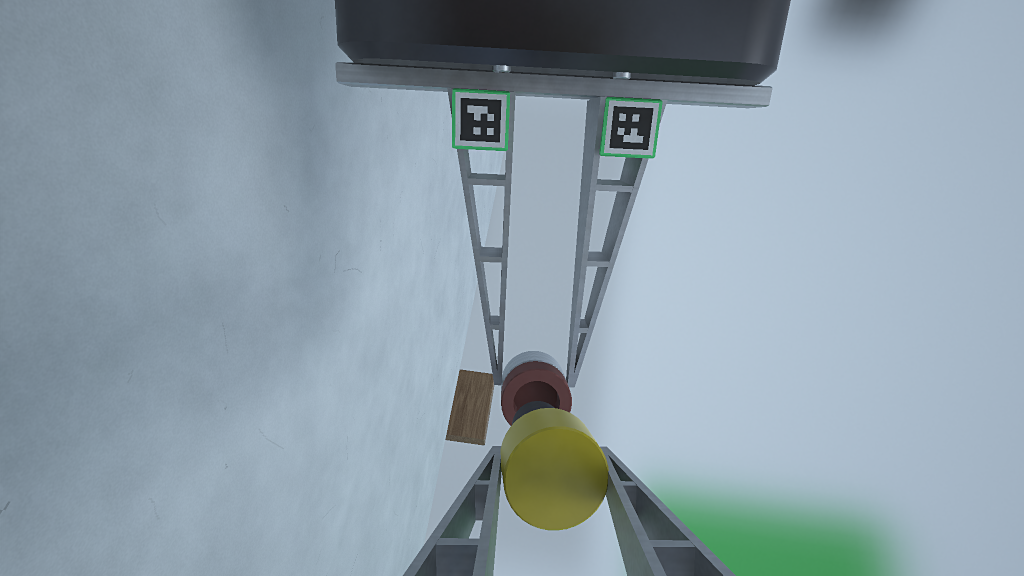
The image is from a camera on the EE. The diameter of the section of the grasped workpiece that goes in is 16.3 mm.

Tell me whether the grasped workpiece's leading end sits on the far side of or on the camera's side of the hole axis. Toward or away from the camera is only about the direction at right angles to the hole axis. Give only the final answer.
Far side
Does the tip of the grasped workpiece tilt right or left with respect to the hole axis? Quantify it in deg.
Left, 4°
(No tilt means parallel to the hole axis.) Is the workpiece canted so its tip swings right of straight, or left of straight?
Left
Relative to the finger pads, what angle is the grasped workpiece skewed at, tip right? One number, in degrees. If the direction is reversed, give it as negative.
-6
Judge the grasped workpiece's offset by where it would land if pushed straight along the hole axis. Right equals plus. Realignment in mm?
1.3 mm
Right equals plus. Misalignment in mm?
-1.3 mm
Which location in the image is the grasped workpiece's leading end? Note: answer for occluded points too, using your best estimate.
(536, 423)
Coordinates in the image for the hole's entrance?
(536, 403)
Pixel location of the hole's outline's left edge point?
(513, 406)
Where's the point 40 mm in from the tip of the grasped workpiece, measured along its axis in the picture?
(556, 477)
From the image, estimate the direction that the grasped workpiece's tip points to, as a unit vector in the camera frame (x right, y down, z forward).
[-0.08, -0.06, 0.99]
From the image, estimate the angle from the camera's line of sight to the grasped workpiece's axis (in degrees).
20°
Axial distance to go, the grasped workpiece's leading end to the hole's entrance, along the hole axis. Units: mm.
13.6 mm
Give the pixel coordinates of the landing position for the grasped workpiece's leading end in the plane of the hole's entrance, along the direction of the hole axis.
(533, 406)
